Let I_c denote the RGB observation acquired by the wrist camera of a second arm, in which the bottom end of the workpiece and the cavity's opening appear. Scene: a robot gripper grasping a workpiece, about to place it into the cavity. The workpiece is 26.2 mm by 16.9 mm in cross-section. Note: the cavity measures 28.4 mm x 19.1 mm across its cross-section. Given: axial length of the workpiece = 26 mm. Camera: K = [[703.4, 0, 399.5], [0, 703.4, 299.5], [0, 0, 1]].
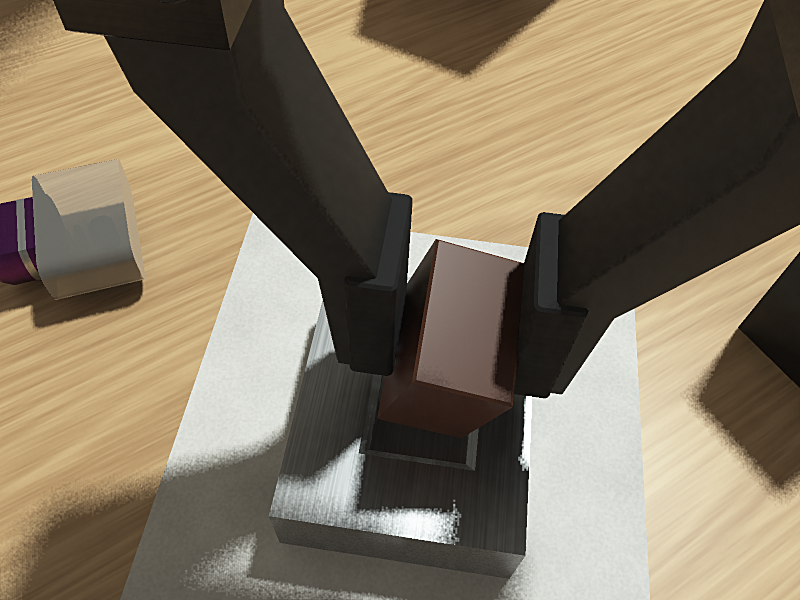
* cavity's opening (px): [426, 388]
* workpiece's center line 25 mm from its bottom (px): [471, 321]
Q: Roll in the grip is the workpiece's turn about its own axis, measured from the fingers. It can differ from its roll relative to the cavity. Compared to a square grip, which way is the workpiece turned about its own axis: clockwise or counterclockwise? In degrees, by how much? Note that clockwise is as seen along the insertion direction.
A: clockwise, 1°
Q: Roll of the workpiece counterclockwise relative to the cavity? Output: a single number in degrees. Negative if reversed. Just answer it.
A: 0
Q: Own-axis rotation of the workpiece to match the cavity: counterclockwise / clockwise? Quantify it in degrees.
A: 0°
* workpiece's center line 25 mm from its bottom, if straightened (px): [438, 293]
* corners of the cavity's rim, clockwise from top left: [390, 323], [478, 335], [466, 461], [368, 446]
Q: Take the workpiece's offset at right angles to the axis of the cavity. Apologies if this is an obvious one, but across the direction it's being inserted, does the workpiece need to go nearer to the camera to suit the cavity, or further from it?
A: nearer
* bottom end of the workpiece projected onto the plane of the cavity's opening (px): [427, 378]
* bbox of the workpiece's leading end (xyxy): [379, 298, 474, 435]
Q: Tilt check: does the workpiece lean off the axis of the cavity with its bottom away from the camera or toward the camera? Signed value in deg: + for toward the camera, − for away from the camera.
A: -9
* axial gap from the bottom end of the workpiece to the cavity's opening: 6 mm
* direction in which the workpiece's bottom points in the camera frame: [-0.24, 0.37, 0.90]
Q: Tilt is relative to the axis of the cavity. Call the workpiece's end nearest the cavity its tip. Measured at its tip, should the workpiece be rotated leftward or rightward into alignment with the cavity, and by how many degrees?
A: Rightward, 14°
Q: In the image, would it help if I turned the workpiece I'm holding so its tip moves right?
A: Yes
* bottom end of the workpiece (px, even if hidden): [429, 364]
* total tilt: 17°
